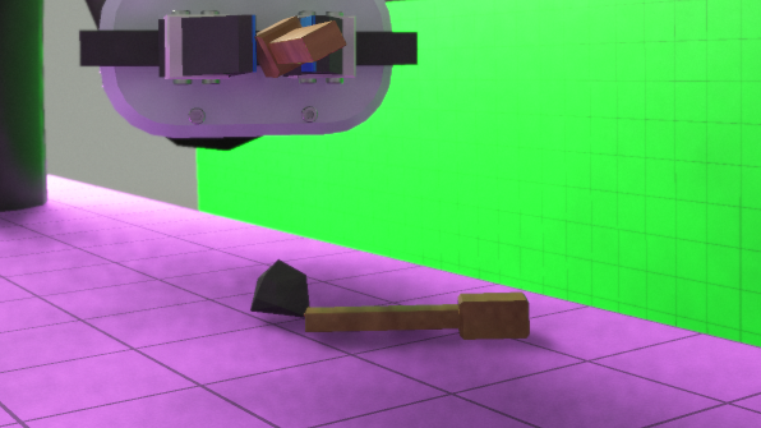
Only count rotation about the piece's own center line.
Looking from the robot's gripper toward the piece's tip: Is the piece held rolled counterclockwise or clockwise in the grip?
clockwise
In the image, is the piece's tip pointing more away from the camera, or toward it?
toward
